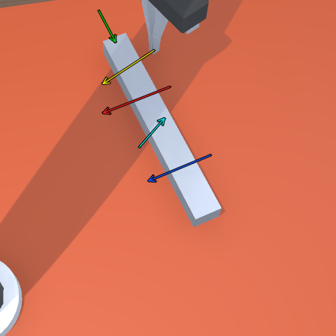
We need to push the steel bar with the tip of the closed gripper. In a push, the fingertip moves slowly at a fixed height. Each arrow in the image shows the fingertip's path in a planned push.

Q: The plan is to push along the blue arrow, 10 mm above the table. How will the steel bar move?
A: It slides, and turns clockwise by about 25° (seen from above).
